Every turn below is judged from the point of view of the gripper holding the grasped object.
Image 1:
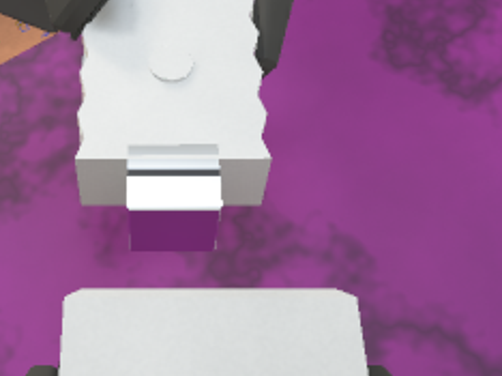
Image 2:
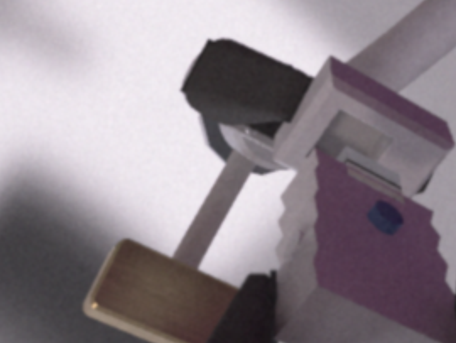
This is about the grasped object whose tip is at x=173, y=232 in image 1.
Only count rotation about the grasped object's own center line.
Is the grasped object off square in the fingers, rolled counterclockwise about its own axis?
no
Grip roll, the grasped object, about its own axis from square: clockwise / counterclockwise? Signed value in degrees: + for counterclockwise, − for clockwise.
-32
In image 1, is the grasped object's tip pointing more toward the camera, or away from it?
toward
